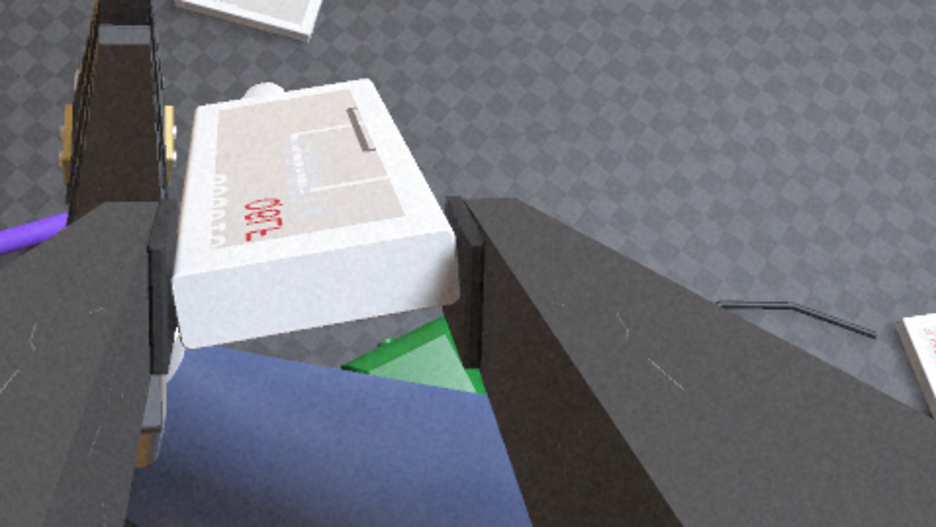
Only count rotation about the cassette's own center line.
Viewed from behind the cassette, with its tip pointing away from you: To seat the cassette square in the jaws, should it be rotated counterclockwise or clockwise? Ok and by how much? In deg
clockwise, 9 degrees
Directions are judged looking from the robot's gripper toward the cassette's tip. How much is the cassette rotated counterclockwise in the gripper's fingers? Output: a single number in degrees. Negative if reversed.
+9
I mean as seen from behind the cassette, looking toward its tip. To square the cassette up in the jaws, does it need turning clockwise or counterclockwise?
clockwise
